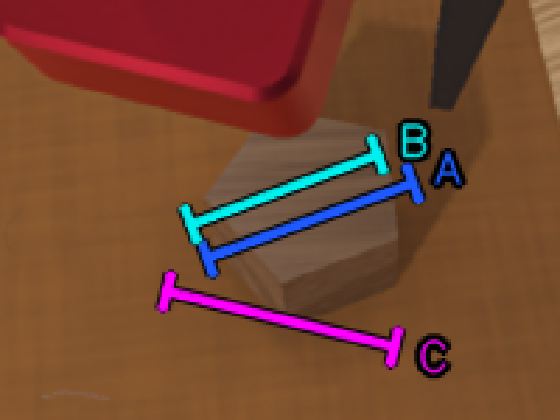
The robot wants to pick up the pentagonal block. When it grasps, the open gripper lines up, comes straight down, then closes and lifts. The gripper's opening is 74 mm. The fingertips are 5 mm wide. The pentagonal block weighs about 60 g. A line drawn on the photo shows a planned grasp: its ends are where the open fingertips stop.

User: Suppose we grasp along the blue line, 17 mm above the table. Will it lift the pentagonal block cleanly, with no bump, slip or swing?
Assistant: Yes
